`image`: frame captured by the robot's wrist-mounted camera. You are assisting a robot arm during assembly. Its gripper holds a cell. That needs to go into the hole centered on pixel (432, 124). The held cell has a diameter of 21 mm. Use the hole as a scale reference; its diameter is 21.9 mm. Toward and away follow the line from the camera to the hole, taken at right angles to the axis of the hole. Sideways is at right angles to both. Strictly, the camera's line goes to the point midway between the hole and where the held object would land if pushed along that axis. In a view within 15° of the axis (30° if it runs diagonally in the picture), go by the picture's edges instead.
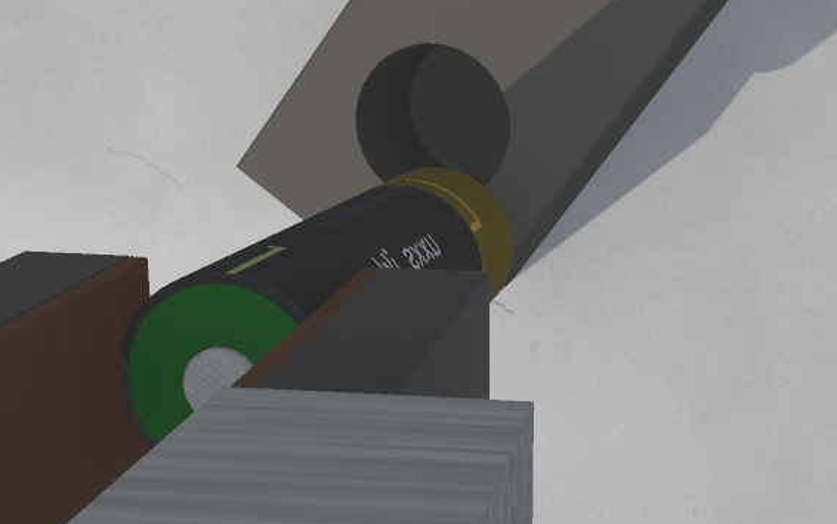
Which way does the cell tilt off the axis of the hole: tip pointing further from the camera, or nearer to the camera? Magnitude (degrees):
0°
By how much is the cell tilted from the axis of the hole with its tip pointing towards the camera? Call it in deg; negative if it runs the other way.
0
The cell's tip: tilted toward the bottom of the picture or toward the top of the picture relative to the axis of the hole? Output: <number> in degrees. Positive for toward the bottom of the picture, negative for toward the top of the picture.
0
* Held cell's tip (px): (438, 244)
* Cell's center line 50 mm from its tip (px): (303, 332)
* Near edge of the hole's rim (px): (500, 88)
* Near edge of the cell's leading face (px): (504, 210)
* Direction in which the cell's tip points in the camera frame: [0.15, -0.26, 0.95]
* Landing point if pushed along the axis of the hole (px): (452, 235)
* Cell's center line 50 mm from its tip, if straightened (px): (304, 331)
